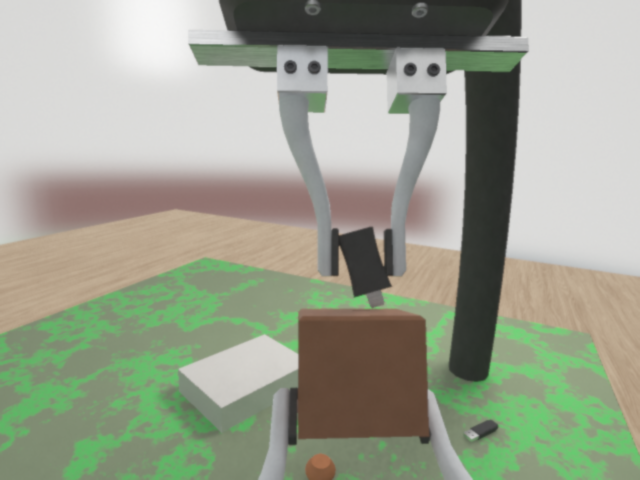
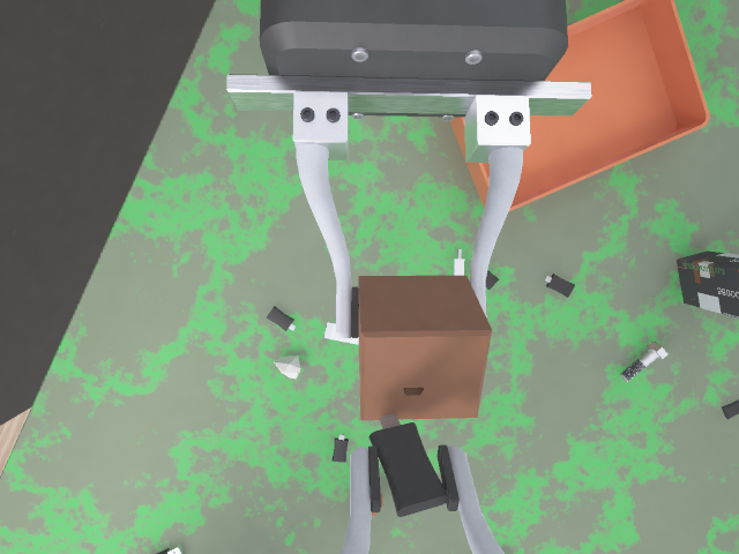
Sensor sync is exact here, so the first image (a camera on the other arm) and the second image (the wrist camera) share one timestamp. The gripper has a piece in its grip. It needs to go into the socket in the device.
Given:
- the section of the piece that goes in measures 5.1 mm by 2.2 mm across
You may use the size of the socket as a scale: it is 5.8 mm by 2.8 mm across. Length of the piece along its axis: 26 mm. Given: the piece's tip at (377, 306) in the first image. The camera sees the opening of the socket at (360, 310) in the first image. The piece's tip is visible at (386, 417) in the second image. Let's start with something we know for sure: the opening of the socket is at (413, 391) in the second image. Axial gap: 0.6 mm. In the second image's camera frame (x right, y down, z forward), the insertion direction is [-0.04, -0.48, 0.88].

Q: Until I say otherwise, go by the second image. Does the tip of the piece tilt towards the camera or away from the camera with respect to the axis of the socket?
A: Towards
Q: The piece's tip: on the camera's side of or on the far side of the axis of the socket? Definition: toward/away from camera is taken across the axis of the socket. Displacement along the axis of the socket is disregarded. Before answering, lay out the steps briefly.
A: The second image: tip at (386, 417), socket at (413, 391)
The first image: tip at (377, 306), socket at (360, 310)
Let g be the gap along the axis, d the offset away from the second image's camera, and s the offset to the right in the second image
s ≈ -8.1 mm
In the second image it looks 5.7 mm out along the axis: 0.69 g + 0.73 d + 0.03 s = 5.7
In the first image it looks 1.3 mm out along the axis: 1.0 g + 0.07 d - 0.02 s = 1.3
Solving: g = 0.6 mm, d = 7.6 mm
Final answer: Far side
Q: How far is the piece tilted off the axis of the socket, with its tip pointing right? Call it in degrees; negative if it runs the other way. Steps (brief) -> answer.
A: Tip at (386, 417)
20 mm back along its center line: (413, 481)
If it were straight, that would be at (392, 479)
The difference has a component of 20.6 px right
At about 4.13 px/mm, that's 20.6 / 4.13 = 5.0 mm
Its rear end leans asin(5.0 / 20) = 14° that way, so its tip points left
Final answer: -14
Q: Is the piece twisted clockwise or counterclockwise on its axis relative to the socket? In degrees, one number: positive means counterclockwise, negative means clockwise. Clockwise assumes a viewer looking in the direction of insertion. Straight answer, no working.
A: -1
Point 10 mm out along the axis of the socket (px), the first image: (360, 278)
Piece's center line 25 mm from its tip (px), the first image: (355, 235)
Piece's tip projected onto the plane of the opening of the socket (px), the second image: (386, 415)
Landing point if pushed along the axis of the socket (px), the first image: (377, 308)
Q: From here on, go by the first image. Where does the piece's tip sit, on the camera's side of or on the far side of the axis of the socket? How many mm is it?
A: Far side, 9.7 mm
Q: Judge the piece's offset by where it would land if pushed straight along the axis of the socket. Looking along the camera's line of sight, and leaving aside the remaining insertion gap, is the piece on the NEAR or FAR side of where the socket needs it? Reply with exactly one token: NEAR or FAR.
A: FAR
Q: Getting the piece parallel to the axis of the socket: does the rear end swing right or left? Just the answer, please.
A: Right
